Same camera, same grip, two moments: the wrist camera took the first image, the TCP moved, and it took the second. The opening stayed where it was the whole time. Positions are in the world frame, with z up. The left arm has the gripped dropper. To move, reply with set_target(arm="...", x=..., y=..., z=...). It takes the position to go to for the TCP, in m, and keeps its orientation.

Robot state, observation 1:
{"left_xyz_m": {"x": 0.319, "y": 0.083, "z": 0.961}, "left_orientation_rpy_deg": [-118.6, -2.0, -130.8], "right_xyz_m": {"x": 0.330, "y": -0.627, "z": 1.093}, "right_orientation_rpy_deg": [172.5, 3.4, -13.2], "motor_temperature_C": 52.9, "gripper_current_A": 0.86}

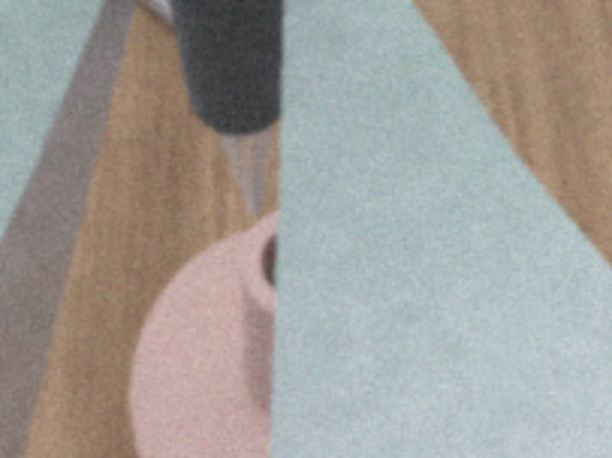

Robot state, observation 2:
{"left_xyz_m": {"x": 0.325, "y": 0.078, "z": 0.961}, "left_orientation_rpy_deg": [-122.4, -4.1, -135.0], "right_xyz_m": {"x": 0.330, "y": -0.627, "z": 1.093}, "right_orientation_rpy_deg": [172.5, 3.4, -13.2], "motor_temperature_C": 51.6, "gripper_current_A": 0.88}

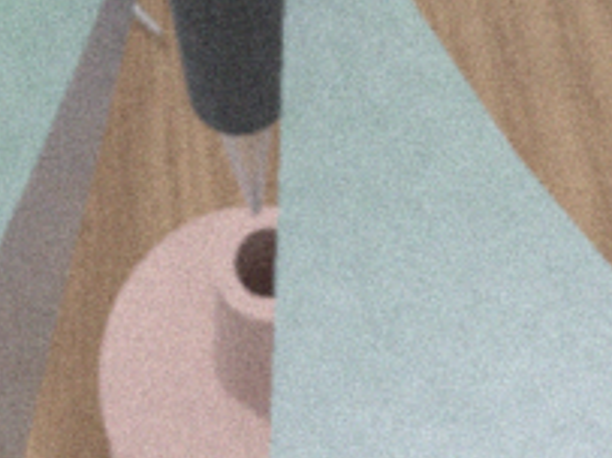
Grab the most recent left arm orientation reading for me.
[-122.4, -4.1, -135.0]
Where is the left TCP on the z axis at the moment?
0.961 m
